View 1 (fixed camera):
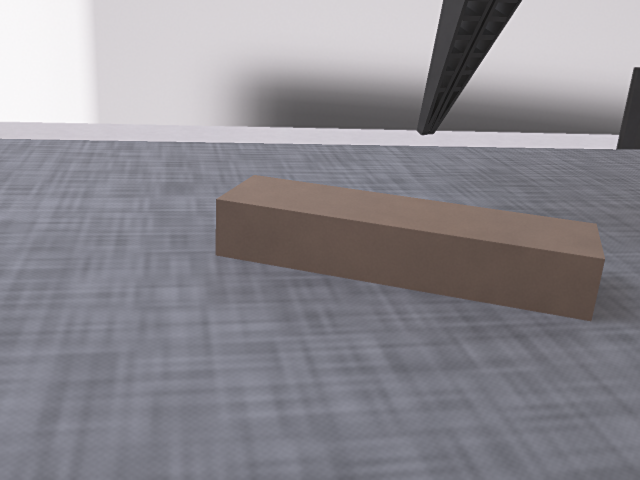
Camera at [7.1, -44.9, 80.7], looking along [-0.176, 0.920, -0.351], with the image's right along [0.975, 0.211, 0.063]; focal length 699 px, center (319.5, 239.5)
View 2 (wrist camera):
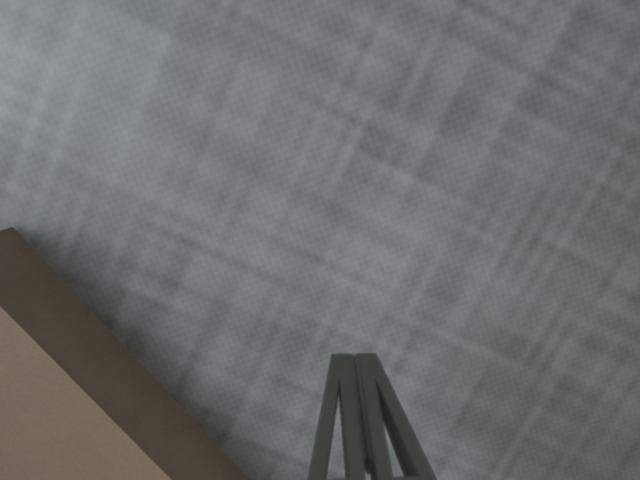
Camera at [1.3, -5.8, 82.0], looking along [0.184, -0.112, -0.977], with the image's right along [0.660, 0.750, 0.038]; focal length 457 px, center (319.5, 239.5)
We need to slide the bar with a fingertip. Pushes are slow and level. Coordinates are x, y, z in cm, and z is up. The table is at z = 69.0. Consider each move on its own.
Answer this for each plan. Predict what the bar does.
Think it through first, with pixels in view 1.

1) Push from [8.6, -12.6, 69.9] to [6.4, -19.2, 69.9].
Center of mass: [403, 239]
Path: [480, 231] to [422, 277]
Looking along the push, its line passes 2.0 cm left of the center of mass.
Pushing on the left turns it clockwise.
Answer: It slides, and turns clockwise by about 40° (seen from above).

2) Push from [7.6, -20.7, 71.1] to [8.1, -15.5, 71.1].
Center of mass: [403, 239]
Path: [455, 265] to [472, 224]
Looking along the push, its line passes 2.7 cm right of the center of mass.
Pushing on the right turns it counterclockwise.
Answer: It slides, and turns counterclockwise by about 25° (seen from above).

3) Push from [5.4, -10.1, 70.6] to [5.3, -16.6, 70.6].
Center of mass: [403, 239]
Path: [418, 194] to [403, 234]
The line of the push goes through the center of mass.
That leaves almost no lever to turn it.
Answer: It slides along with almost no turn.

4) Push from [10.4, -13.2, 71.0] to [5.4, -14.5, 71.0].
Center of mass: [403, 239]
Path: [522, 217] to [410, 211]
Looking along the push, its line passes 1.8 cm right of the center of mass.
The fingertip meets that side 72° from head-on, so it slides along it, and the force ends up near the center of mass.
Answer: It slides along with almost no turn.

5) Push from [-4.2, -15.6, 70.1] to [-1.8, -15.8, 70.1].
Center of mass: [403, 239]
Path: [201, 211] to [249, 218]
The line of the push goes through the center of mass.
That leaves almost no lever to turn it.
Answer: It slides along with almost no turn.
